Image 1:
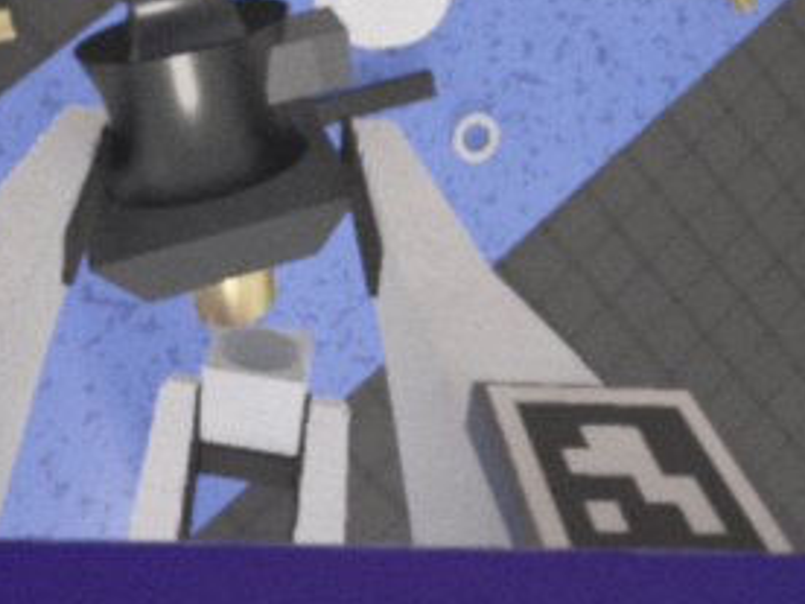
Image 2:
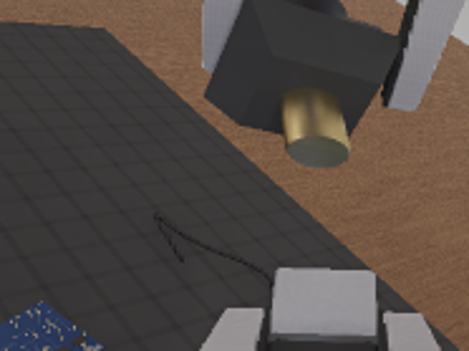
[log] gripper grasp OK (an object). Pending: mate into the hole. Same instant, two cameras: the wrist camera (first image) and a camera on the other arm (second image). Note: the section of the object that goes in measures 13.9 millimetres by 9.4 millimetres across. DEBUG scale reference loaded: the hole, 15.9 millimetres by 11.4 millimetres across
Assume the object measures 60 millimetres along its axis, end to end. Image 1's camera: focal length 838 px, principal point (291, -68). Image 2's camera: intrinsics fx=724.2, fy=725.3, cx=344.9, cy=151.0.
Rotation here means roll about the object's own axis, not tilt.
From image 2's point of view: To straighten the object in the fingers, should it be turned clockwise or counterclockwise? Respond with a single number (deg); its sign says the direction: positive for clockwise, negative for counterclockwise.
-13
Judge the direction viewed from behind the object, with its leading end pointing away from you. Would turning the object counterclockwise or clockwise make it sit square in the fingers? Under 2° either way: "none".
clockwise
